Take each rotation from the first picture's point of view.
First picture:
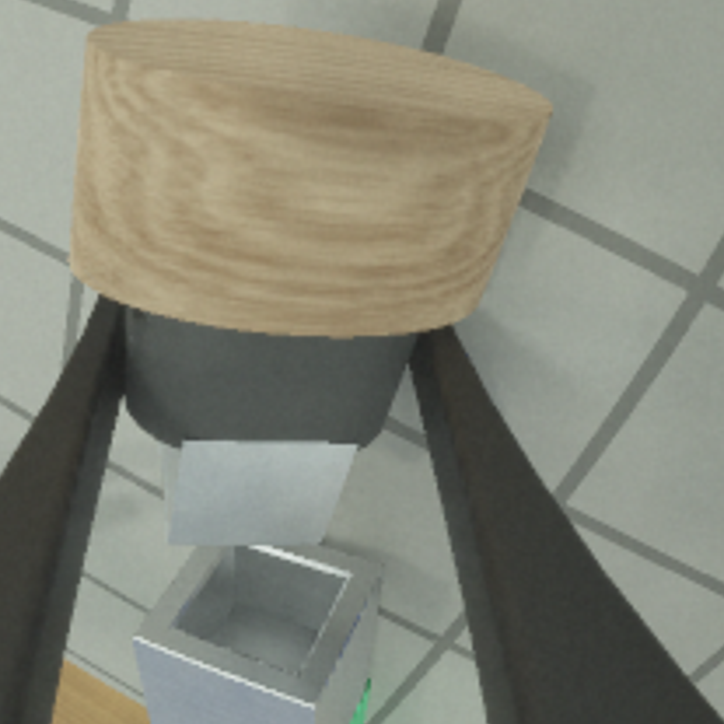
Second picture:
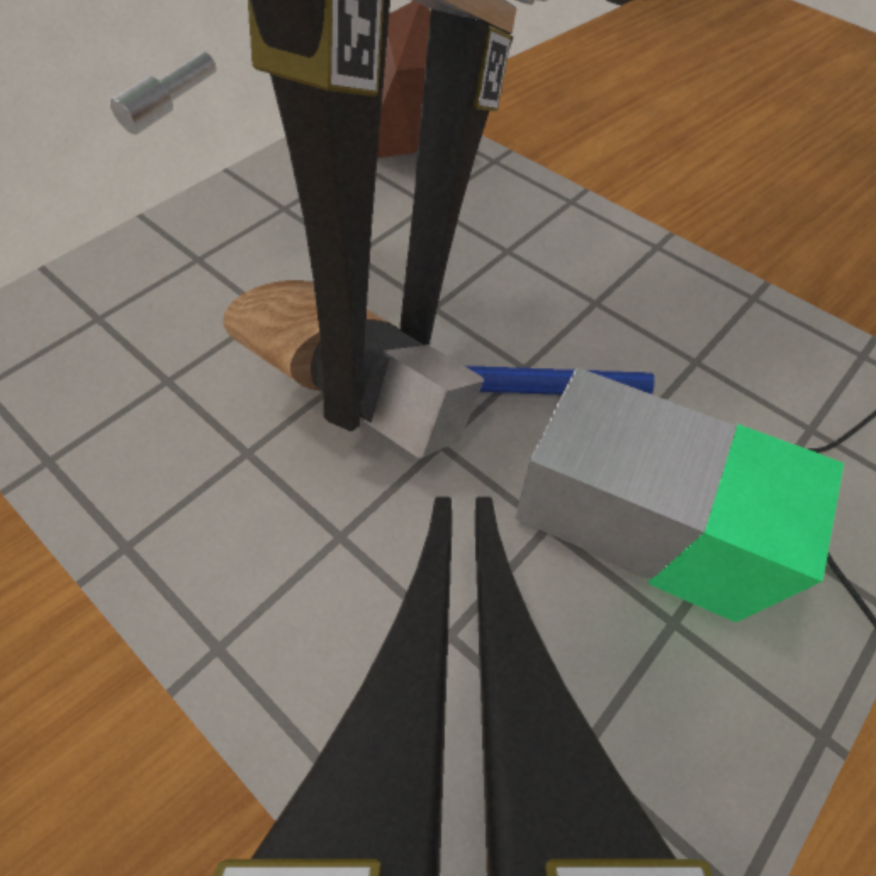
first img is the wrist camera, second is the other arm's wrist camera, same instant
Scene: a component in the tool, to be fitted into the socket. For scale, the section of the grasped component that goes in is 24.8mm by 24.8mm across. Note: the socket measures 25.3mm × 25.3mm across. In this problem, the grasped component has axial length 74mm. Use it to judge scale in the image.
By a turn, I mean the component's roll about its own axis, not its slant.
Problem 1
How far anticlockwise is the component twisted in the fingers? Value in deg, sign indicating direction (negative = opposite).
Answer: 9
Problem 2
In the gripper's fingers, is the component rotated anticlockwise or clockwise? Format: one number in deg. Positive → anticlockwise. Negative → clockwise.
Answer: 9
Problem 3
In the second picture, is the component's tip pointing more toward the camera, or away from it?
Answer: toward
